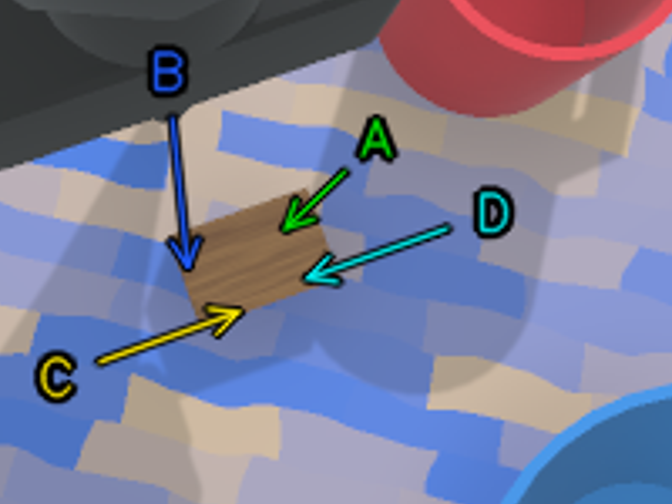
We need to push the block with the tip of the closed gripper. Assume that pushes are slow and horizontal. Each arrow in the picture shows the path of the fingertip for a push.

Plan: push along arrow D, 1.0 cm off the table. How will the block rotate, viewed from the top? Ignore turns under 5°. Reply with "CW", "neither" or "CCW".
CW
